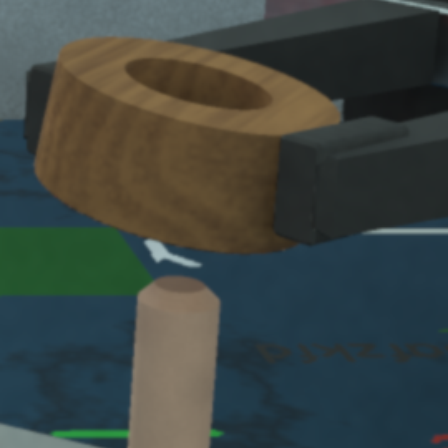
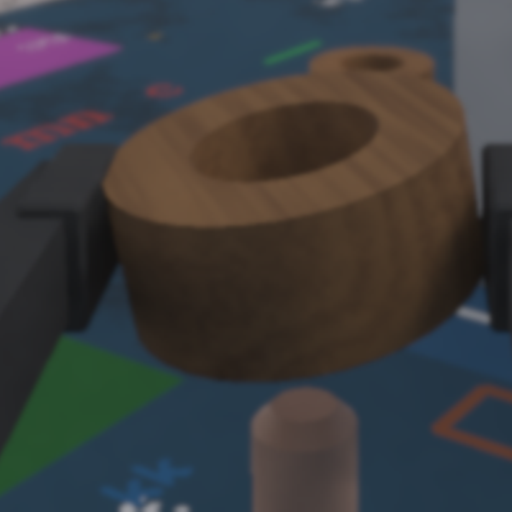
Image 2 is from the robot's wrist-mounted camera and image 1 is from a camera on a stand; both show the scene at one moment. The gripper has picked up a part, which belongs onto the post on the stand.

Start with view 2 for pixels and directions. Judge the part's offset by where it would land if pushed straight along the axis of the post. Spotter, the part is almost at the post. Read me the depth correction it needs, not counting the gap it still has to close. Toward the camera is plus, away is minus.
+2 mm

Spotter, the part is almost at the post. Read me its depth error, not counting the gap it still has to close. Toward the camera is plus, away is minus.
-2 mm

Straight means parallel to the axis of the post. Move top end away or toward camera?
away

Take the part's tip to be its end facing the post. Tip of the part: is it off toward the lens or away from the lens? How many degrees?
Away from the lens, 3°

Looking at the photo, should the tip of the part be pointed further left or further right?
It should be pointed further left.

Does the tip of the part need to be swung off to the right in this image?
No.

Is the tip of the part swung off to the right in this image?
Yes.

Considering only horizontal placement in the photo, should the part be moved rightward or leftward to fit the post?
It should be moved leftward.

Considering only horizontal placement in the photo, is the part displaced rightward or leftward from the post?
It's displaced rightward.

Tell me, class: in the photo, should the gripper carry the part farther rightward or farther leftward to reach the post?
It should carry it farther leftward.
